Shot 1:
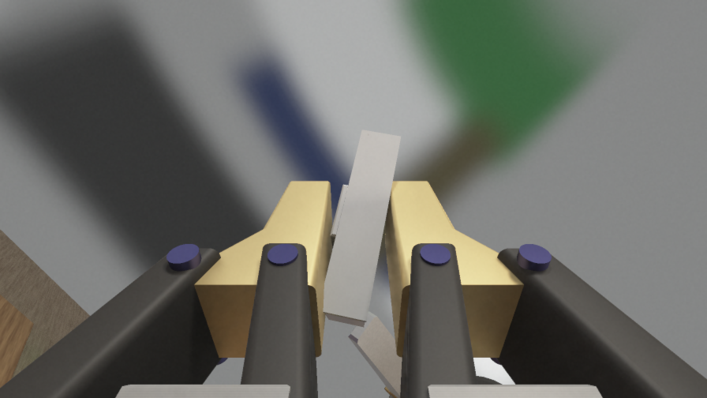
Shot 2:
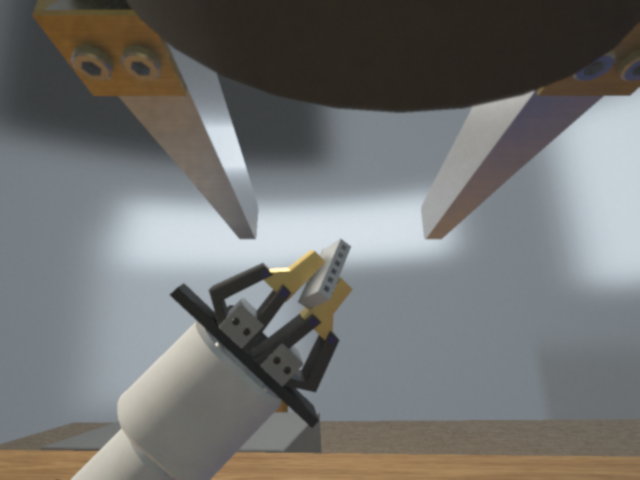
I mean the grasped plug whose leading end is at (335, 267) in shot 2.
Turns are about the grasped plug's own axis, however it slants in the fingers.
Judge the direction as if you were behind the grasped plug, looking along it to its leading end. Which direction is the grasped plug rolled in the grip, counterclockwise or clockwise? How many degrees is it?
11.6° clockwise
